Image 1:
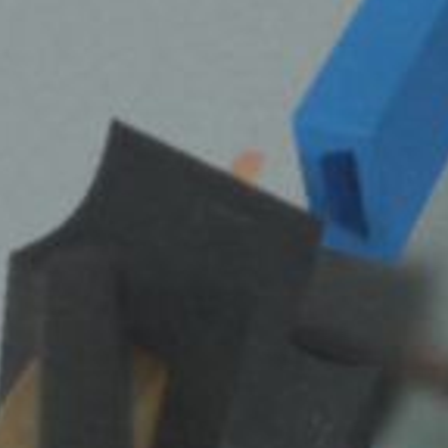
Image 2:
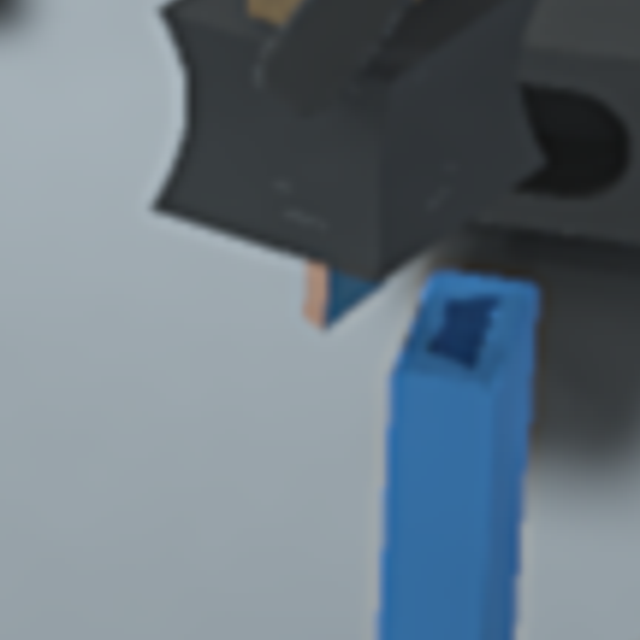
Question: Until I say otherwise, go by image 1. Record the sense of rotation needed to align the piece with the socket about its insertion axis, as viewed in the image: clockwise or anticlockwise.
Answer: anticlockwise

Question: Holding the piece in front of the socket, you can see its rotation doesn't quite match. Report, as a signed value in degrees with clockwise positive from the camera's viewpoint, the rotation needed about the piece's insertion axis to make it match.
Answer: -19 degrees

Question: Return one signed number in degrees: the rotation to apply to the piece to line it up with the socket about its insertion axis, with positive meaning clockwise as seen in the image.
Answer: -19

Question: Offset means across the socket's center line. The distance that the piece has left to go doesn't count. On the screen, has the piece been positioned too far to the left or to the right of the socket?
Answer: It has been positioned too far to the left.

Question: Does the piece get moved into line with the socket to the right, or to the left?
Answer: right

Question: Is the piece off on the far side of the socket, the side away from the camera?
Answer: Yes

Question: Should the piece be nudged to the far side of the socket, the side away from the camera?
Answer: No

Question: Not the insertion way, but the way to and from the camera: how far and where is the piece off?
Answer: 3.9 mm too far from the camera
